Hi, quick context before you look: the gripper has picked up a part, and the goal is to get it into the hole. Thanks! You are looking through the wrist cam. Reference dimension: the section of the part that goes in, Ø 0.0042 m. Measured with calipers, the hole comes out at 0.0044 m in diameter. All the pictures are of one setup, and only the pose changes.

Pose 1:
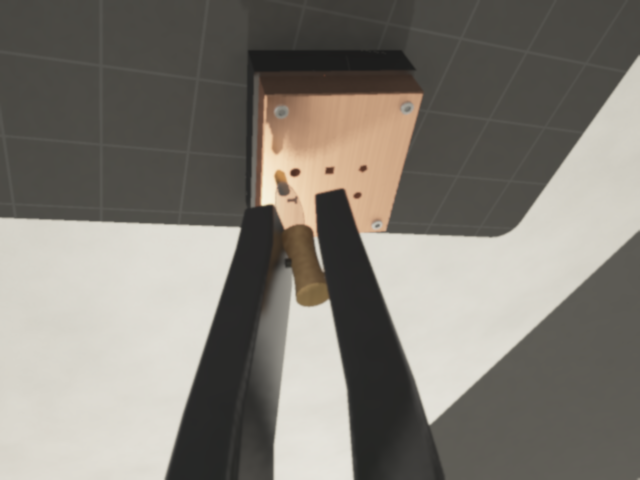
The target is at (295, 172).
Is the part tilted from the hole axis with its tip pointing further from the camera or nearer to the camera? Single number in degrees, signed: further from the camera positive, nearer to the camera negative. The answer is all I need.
-1
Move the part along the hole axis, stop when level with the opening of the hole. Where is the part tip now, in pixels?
(275, 163)

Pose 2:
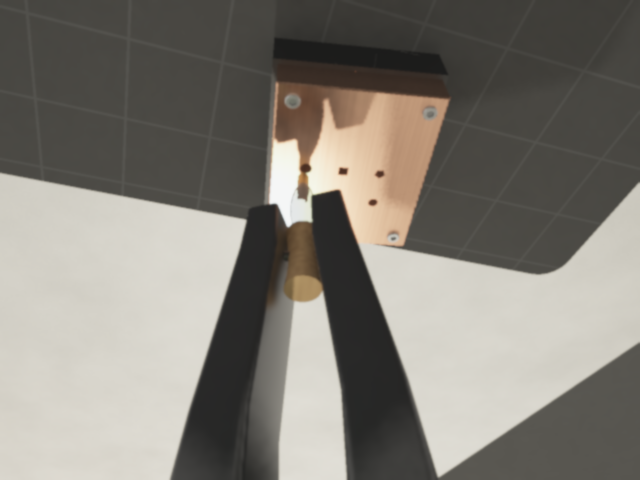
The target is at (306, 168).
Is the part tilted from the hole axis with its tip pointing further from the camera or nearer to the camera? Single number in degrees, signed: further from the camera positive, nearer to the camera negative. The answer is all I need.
3
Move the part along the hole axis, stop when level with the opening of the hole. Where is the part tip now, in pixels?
(303, 174)

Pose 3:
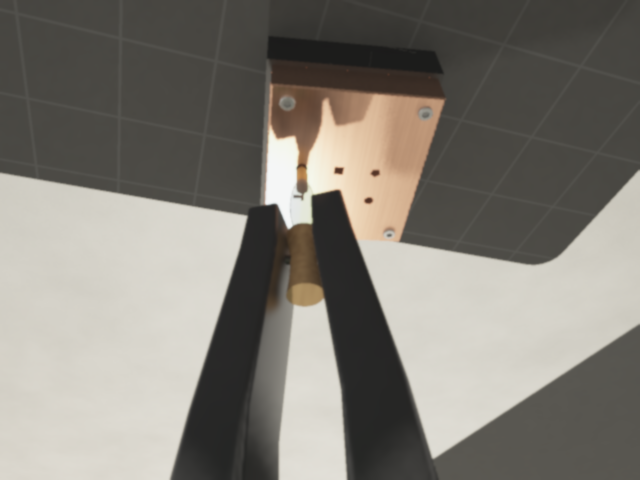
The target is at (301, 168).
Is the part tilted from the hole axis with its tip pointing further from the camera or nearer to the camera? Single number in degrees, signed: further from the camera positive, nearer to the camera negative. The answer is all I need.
0
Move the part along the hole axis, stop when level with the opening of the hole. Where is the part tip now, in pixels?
(301, 168)

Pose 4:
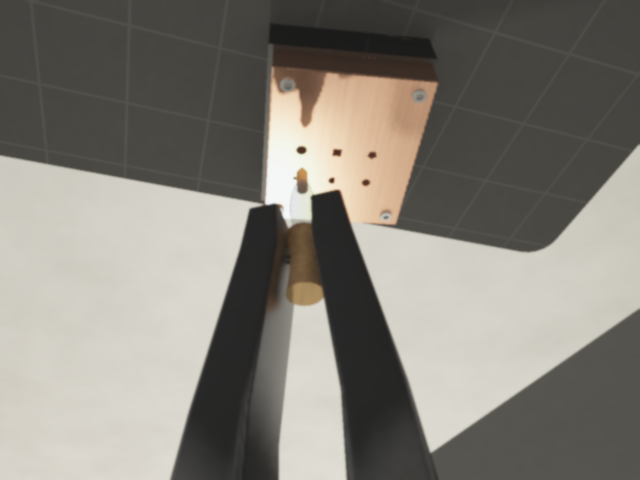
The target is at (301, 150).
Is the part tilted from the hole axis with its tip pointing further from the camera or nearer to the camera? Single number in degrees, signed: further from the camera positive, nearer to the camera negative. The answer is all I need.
0
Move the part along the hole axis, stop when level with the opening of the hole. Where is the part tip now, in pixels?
(301, 150)
